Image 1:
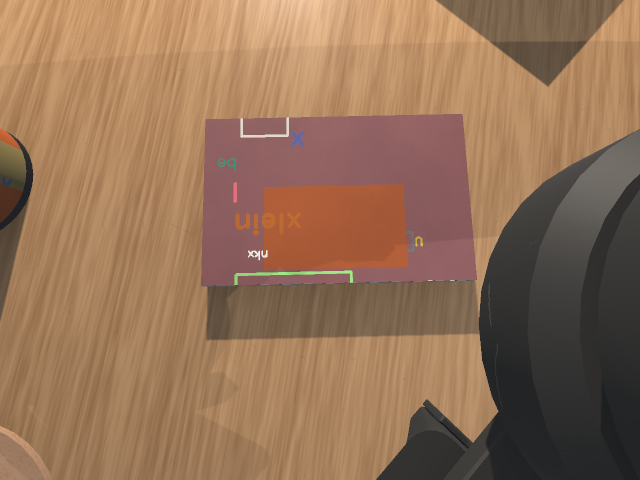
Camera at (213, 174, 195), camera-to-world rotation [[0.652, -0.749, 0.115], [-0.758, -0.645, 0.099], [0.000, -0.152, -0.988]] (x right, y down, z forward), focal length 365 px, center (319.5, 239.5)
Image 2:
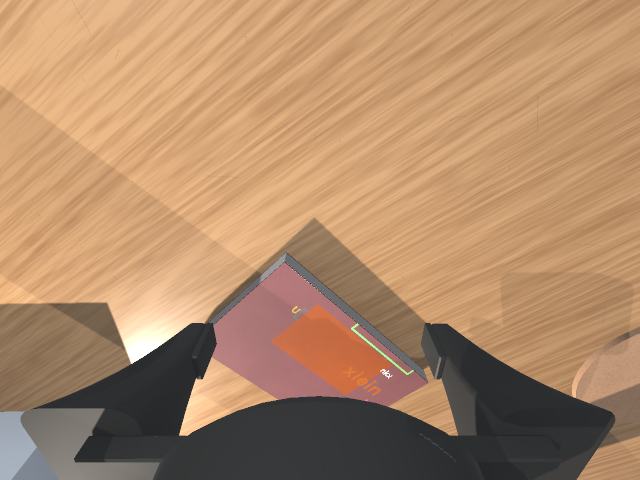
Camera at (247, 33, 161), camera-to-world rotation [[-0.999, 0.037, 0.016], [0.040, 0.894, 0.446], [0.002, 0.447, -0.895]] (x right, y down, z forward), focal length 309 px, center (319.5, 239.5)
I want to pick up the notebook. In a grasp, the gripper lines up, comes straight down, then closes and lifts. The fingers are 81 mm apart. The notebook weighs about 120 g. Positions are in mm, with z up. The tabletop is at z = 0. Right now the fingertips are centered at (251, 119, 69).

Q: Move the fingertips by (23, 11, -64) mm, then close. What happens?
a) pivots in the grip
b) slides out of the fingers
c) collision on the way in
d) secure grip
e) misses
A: b
